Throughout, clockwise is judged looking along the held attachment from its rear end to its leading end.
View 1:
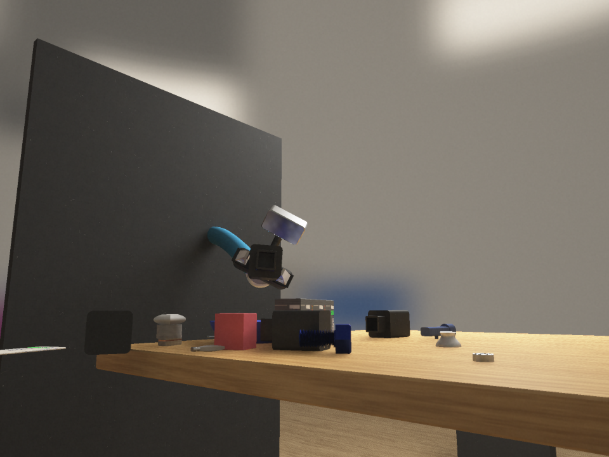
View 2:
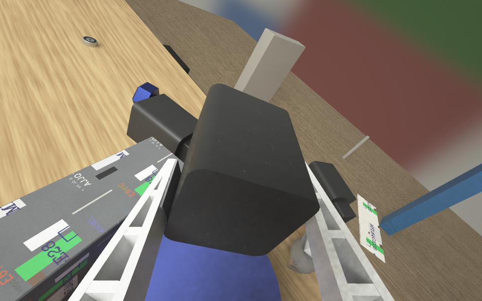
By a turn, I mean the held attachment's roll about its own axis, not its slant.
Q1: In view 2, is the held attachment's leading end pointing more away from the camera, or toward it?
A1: Away
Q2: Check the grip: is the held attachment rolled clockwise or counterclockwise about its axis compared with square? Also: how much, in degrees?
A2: 22° clockwise
